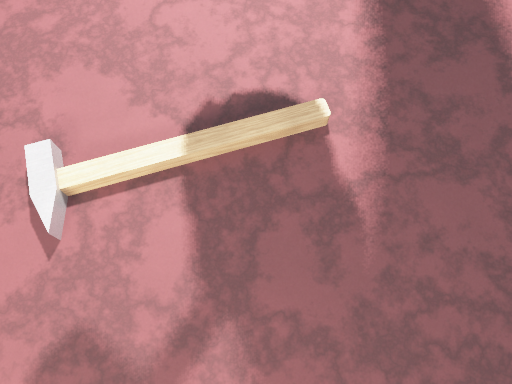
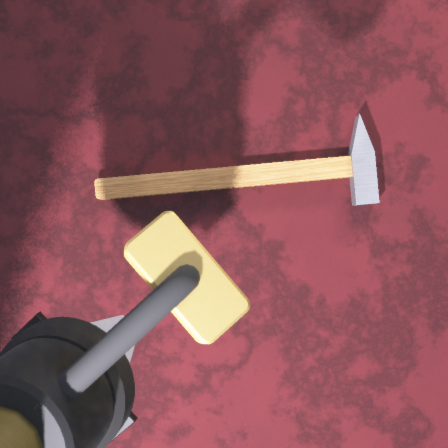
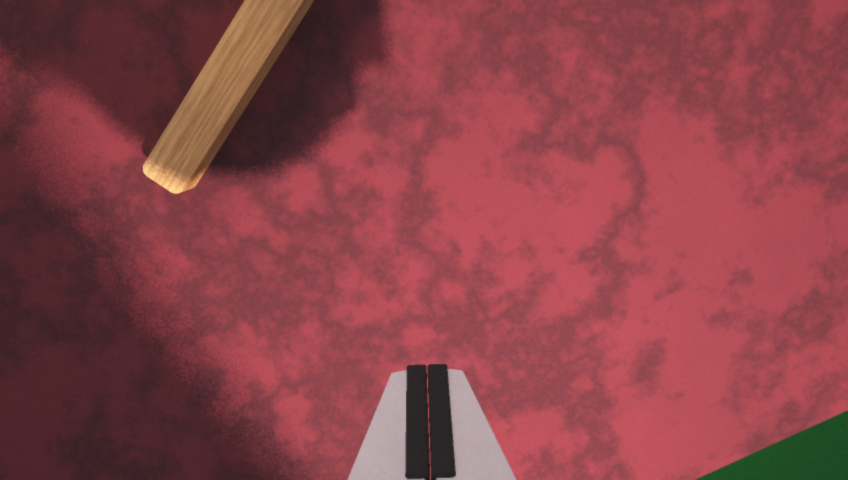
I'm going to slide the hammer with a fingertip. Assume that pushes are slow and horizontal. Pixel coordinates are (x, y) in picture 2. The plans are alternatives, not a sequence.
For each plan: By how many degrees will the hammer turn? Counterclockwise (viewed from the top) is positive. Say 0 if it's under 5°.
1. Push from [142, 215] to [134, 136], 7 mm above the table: -17
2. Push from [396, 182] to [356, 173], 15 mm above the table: 0
